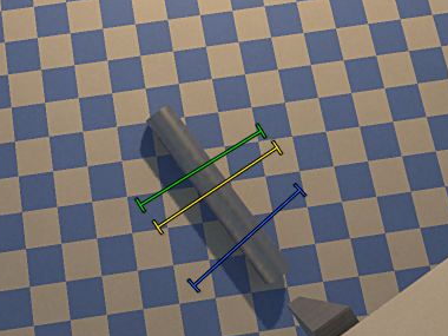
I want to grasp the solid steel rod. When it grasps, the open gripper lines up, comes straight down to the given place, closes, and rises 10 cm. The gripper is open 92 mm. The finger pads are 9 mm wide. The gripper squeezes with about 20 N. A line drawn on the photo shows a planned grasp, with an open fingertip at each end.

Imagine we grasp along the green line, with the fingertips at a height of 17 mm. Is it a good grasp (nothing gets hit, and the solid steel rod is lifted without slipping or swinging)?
No
